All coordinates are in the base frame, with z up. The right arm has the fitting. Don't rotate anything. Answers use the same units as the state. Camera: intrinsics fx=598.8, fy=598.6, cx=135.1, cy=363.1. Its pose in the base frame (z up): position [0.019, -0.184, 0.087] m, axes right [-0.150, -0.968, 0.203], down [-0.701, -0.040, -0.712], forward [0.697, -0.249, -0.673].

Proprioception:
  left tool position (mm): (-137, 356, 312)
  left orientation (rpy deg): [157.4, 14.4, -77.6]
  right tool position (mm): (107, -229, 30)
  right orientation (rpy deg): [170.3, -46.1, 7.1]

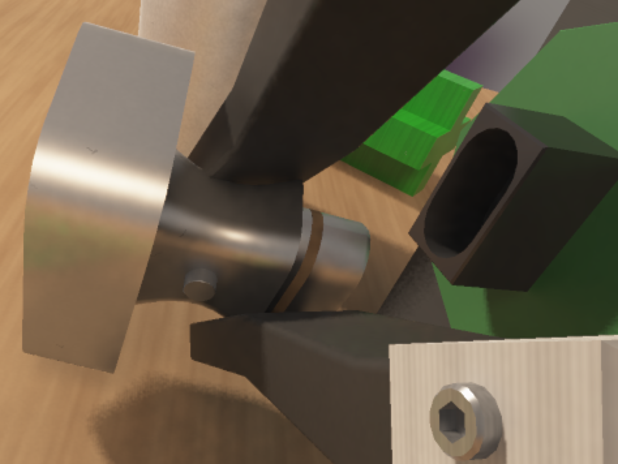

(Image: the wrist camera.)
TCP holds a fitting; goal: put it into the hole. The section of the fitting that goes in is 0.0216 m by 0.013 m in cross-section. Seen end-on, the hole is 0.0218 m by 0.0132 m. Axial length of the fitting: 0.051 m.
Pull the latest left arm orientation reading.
[157.4, 14.4, -77.6]
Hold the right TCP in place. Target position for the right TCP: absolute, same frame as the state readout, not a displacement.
(107, -229, 30)
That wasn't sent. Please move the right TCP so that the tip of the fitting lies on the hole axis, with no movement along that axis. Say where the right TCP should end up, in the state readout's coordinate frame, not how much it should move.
(110, -229, 46)
